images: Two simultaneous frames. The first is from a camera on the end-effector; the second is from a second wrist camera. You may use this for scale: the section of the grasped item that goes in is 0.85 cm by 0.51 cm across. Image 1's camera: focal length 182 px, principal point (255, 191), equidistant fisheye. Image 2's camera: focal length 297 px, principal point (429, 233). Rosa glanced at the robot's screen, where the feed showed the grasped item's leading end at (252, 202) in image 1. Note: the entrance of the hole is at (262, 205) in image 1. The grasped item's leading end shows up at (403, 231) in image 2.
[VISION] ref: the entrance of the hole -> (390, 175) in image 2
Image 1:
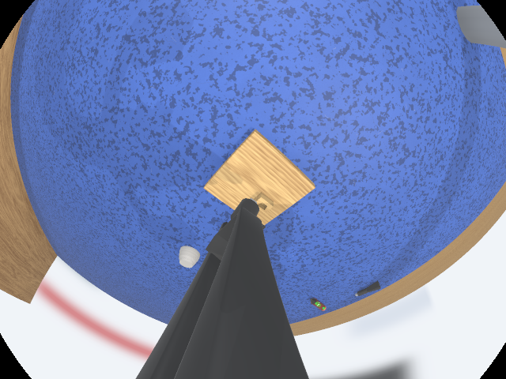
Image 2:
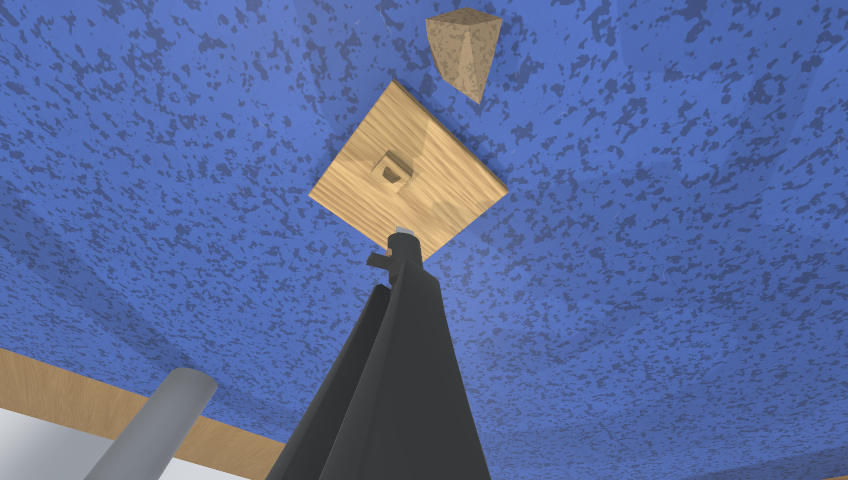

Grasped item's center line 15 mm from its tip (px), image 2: (405, 257)
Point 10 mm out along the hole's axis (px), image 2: (386, 185)
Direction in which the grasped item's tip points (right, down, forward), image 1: [0.26, -0.40, 0.88]
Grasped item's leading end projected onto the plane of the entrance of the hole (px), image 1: (254, 188)
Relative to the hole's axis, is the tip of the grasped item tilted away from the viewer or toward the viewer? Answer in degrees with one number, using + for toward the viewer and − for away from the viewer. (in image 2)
6
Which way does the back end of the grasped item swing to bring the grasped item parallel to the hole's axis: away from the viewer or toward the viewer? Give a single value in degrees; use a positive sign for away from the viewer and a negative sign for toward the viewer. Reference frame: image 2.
-6
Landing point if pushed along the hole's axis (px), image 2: (408, 210)
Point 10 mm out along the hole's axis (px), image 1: (262, 213)
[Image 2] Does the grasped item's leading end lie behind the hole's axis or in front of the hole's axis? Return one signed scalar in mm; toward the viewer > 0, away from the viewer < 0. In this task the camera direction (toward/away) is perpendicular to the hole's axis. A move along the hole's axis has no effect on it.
-15
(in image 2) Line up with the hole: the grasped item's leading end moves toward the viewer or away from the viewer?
Toward
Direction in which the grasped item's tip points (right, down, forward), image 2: [-0.12, -0.71, 0.69]
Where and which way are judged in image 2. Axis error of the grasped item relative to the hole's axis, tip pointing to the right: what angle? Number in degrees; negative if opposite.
-14
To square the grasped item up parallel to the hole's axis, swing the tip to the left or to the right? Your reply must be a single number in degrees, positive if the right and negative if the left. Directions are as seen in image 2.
14
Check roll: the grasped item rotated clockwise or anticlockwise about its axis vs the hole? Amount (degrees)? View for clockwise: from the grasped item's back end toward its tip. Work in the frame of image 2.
Anticlockwise, 11 degrees
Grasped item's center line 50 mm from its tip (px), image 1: (227, 243)
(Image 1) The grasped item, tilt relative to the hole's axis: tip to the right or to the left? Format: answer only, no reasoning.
Right
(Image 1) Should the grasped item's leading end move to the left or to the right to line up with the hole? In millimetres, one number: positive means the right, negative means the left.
9
